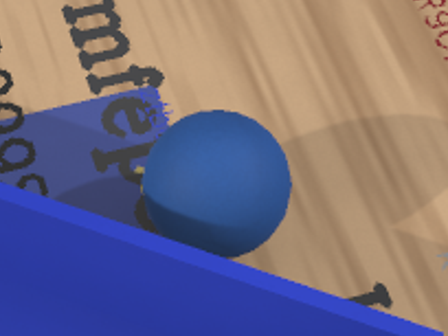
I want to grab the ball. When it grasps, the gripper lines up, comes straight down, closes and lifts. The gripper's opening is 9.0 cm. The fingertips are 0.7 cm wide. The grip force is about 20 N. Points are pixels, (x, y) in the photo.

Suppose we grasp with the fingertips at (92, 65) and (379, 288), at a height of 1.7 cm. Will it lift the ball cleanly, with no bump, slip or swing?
Yes
